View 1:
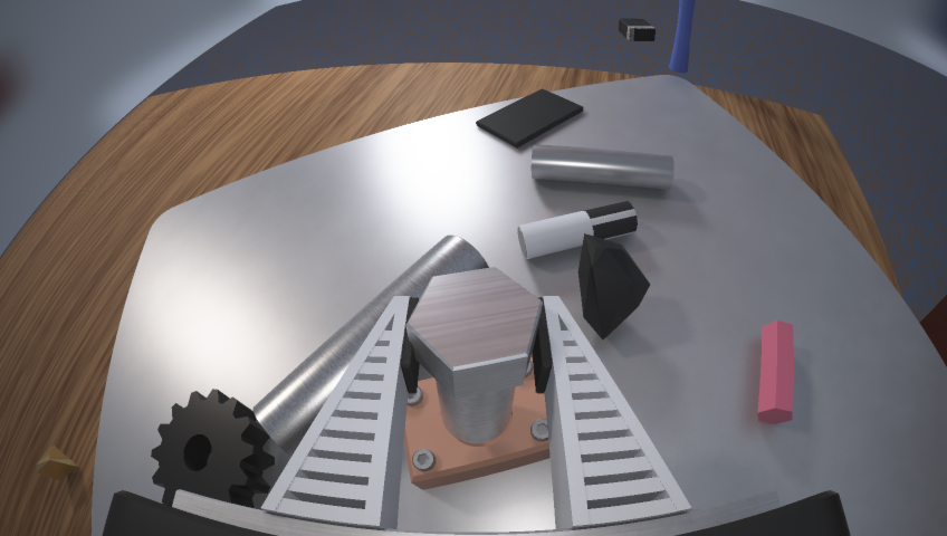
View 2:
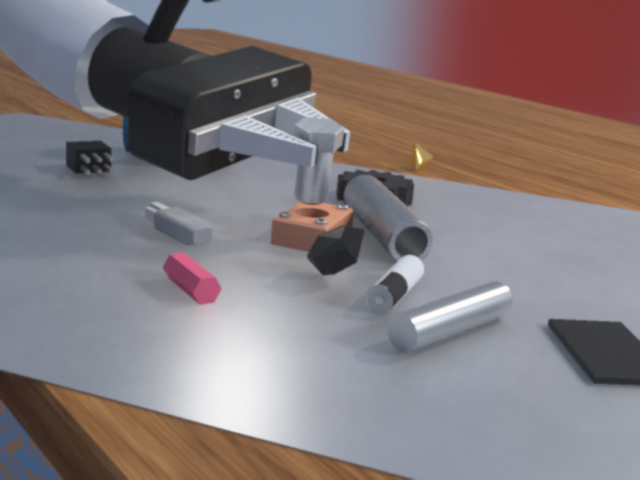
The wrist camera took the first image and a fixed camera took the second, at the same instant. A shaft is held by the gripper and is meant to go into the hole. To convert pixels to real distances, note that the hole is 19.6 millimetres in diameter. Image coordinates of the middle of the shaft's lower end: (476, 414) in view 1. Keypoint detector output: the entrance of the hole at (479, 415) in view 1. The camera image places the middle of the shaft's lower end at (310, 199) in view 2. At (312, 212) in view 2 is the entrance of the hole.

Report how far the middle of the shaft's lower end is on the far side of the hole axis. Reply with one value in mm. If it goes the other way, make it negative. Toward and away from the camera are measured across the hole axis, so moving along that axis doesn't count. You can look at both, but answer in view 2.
1.4
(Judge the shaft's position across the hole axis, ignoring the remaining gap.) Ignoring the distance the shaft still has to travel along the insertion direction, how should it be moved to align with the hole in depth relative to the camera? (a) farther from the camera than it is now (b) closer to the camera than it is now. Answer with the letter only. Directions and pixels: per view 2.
b
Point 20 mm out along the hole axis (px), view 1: (471, 391)
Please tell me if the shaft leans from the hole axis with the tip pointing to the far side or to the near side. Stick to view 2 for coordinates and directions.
Far side
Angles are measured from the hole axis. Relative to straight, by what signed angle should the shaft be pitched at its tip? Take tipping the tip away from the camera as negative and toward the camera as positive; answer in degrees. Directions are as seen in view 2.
+10°
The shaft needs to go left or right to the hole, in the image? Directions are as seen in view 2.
Right
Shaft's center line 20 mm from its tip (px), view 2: (314, 167)
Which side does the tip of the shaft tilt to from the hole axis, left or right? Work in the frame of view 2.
Left
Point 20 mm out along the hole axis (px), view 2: (315, 178)
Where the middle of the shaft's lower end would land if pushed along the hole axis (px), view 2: (309, 211)
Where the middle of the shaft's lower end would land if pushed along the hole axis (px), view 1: (479, 422)
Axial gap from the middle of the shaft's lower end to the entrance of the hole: 7.6 mm
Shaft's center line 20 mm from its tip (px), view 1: (476, 378)
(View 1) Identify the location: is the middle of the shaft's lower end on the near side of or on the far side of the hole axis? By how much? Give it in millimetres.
Near side, 2.1 mm
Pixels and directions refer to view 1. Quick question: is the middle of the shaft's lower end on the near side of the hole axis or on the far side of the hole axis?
Near side
